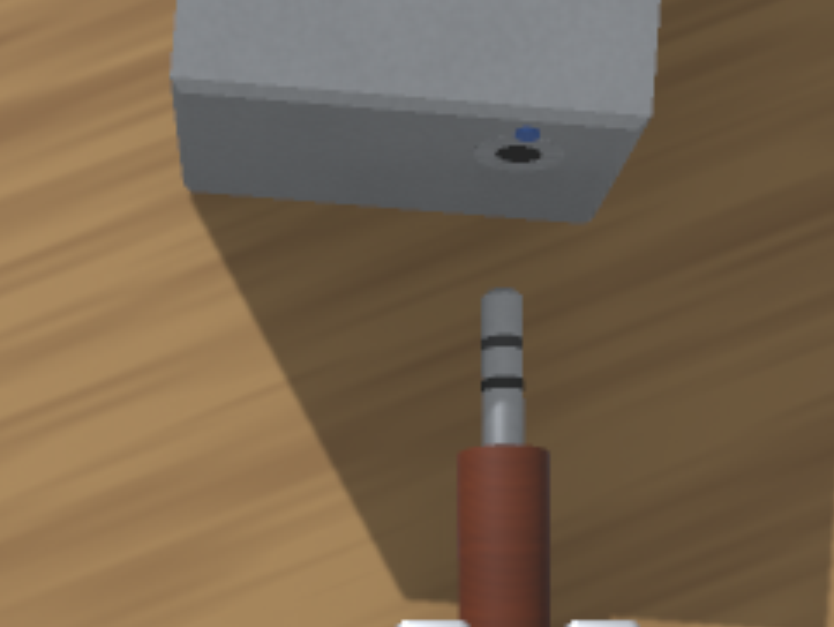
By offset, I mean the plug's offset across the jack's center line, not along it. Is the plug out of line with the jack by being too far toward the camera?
No
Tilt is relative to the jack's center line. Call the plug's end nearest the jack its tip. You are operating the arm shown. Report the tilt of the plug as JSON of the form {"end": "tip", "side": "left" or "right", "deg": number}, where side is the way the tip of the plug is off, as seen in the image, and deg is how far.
{"end": "tip", "side": "left", "deg": 5}
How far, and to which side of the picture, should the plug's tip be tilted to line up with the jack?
5° to the right
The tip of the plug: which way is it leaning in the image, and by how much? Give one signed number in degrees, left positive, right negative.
5°
